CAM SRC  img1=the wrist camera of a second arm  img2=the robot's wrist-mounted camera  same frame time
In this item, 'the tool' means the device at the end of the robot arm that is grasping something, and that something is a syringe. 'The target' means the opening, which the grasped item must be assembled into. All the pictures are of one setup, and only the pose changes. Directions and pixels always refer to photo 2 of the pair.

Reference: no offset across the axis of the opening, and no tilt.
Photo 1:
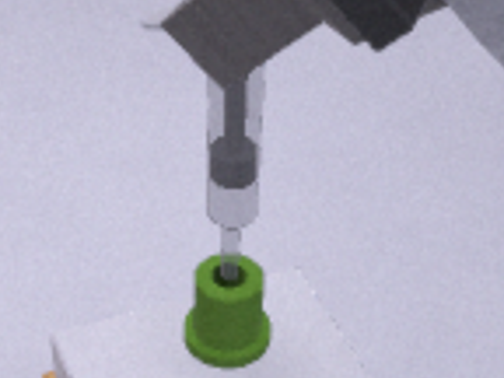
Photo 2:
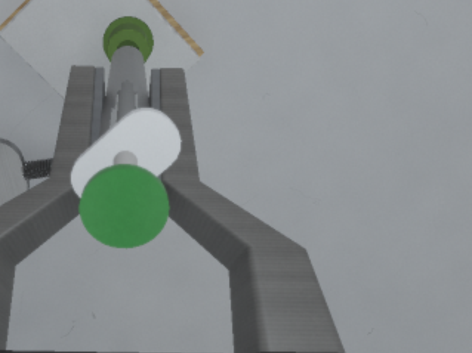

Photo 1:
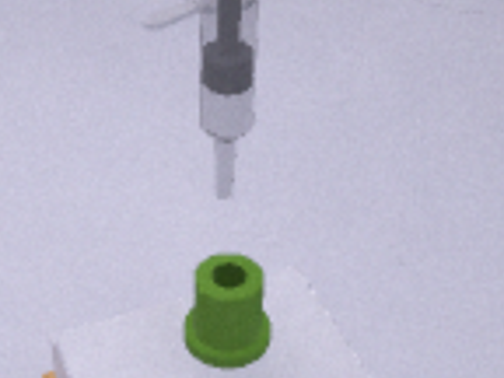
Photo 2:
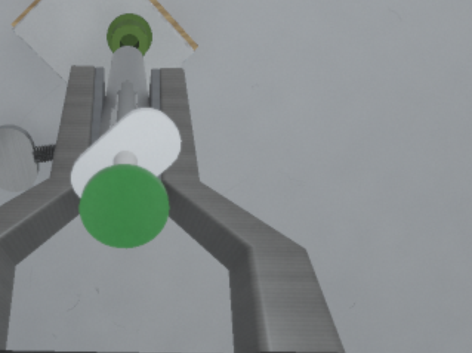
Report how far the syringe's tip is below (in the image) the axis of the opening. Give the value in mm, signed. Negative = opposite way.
-1
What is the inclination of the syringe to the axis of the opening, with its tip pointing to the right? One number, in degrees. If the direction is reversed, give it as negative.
0
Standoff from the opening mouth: 20 mm
